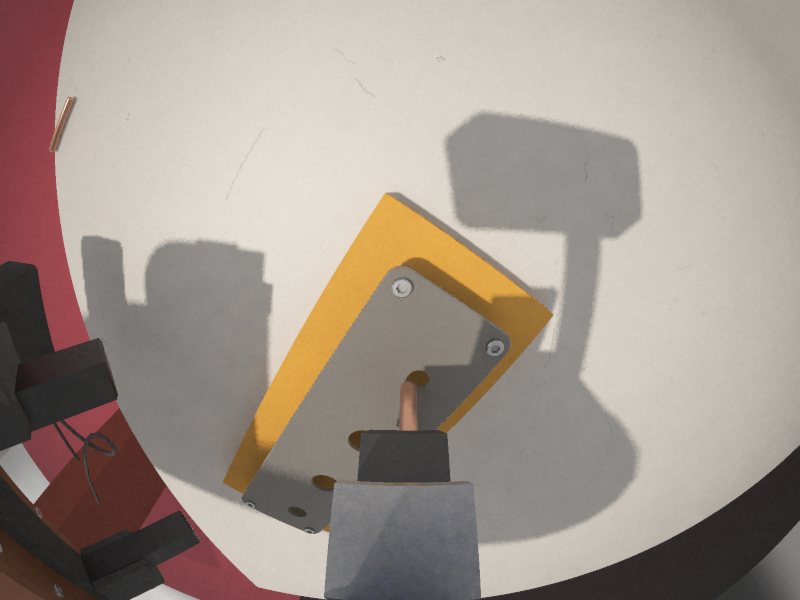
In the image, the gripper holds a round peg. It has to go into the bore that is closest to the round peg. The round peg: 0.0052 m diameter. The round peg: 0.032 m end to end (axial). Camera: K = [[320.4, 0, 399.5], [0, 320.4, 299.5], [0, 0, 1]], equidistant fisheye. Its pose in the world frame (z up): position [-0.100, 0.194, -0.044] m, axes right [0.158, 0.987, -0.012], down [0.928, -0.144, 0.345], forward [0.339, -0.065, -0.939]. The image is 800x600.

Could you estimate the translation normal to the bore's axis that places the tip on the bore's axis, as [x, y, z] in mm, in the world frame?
[0.5, 3.2, 0.0]
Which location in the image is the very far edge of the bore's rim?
(418, 389)
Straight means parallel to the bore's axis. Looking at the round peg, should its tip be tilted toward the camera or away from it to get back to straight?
away
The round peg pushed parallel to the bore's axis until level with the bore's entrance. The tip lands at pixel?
(408, 380)
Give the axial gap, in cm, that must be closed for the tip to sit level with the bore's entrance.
0.12 cm
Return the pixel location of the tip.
(408, 382)
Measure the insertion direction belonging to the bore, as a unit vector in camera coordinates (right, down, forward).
[0.01, -0.34, 0.94]
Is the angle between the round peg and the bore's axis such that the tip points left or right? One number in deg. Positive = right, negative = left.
1
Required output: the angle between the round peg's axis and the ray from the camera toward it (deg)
56 deg
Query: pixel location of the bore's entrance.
(418, 380)
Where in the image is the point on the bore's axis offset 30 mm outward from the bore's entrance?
(422, 449)
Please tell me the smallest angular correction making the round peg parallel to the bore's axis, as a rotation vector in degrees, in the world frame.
[-4, -21, 0]
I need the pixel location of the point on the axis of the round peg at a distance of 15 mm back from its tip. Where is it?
(408, 425)
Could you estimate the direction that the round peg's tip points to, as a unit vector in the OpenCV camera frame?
[0.01, -0.66, 0.75]
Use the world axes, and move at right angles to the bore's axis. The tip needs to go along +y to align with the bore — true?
yes
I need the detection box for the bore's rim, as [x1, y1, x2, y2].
[407, 370, 429, 389]
